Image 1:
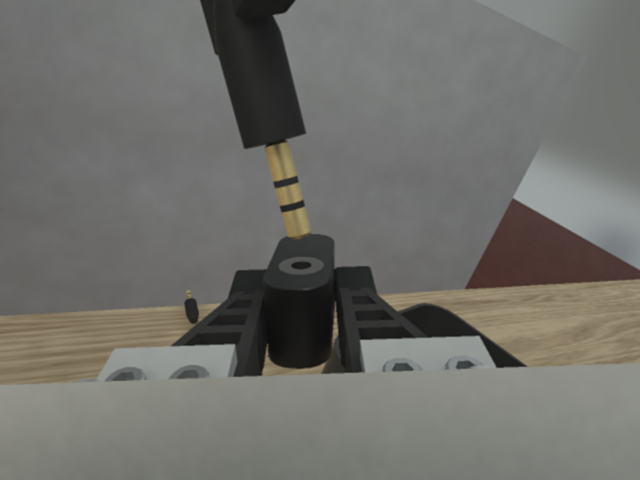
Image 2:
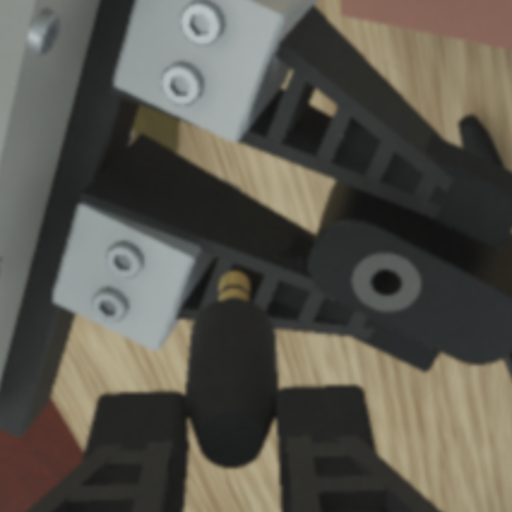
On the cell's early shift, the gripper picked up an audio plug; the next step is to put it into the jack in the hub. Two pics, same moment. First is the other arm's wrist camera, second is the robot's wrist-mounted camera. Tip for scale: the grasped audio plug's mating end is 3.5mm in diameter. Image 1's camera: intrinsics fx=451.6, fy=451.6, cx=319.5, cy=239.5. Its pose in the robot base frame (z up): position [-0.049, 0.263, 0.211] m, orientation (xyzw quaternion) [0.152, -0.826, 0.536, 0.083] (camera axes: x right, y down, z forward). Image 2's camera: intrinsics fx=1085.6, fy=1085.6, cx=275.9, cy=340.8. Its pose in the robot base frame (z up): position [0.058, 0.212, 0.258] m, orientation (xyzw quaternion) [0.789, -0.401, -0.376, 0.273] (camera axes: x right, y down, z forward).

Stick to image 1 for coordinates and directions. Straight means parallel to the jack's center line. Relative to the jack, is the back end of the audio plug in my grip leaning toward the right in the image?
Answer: No
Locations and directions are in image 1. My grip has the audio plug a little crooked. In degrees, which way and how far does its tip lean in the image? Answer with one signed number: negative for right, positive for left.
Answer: -13°
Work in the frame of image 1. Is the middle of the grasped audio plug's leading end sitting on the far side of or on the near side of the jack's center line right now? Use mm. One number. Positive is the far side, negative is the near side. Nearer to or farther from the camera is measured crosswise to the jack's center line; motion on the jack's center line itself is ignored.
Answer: -17.6
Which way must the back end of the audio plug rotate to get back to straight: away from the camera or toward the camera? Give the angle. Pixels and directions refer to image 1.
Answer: Toward the camera, 9°
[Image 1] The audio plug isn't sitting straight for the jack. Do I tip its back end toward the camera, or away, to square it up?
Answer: Toward
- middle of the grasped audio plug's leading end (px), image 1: (300, 236)
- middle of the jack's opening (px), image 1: (301, 265)
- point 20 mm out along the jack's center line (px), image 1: (297, 160)
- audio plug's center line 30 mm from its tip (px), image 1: (243, 21)
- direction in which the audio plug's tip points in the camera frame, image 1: [0.24, 0.95, 0.19]
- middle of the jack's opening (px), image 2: (386, 282)
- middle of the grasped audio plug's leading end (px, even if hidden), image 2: (234, 283)
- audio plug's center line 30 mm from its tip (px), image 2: (231, 414)
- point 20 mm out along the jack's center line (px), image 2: (367, 378)
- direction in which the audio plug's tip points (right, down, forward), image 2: [-0.03, -0.45, 0.89]
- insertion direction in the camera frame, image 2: [0.19, -0.57, 0.80]
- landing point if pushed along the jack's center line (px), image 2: (255, 232)
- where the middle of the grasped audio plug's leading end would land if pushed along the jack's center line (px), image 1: (303, 310)
